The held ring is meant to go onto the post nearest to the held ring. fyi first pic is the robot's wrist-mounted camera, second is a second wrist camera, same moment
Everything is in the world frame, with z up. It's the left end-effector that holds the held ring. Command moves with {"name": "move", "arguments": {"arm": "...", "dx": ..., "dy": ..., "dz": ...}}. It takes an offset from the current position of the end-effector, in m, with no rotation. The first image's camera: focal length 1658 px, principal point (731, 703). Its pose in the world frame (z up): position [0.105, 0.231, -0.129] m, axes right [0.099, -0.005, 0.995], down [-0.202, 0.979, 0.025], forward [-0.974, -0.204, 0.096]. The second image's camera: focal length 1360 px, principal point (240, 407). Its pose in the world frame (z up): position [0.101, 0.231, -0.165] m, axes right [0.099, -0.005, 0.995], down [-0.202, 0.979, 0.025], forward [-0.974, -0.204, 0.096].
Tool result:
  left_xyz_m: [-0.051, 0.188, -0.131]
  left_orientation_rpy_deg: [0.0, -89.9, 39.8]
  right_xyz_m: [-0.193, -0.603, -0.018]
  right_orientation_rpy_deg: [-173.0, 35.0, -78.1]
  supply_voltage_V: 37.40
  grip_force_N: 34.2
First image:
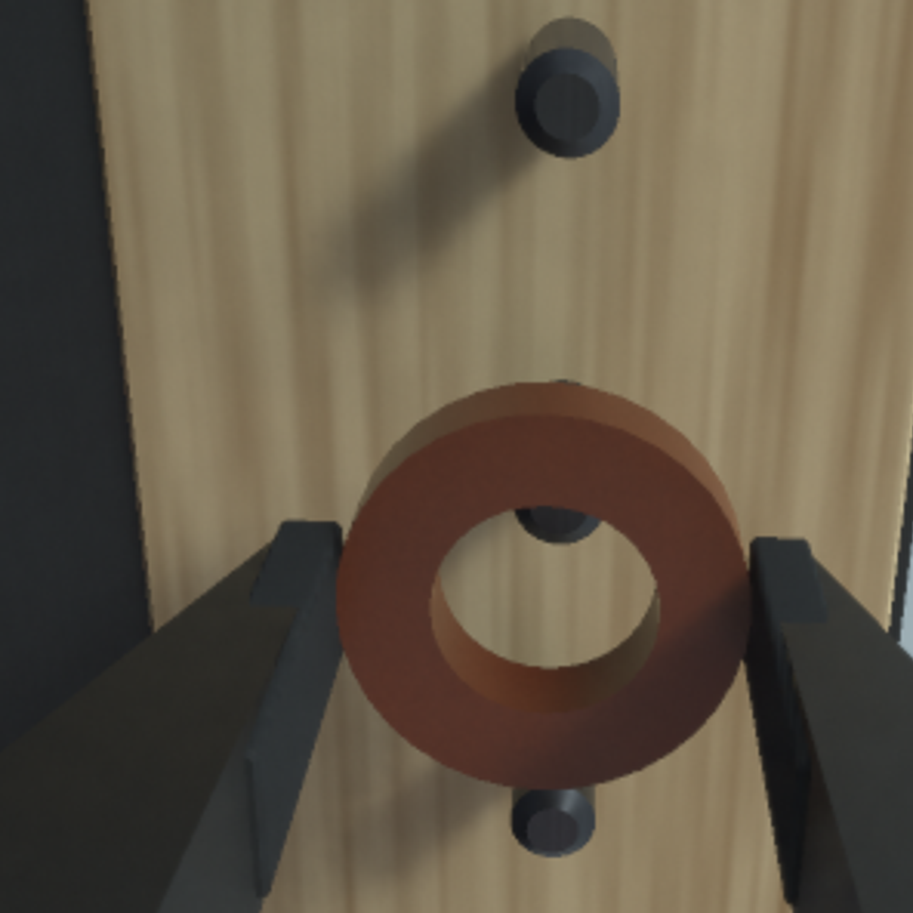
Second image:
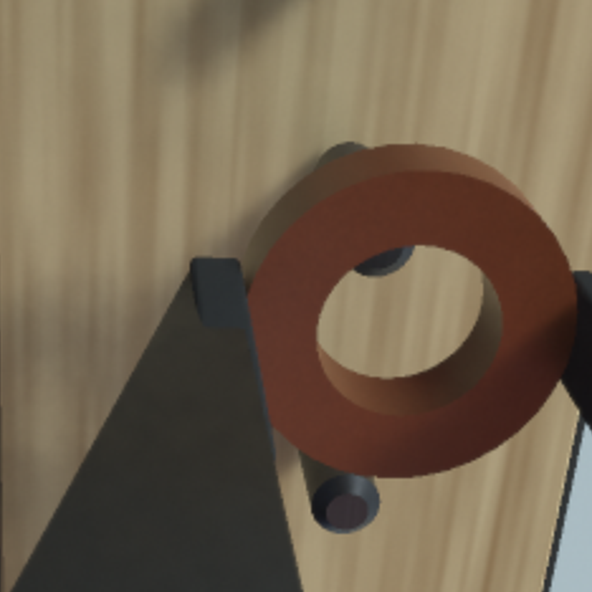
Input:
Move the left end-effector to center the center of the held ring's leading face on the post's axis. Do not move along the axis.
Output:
{"name": "move", "arguments": {"arm": "left", "dx": 0.000, "dy": 0.000, "dz": 0.001}}
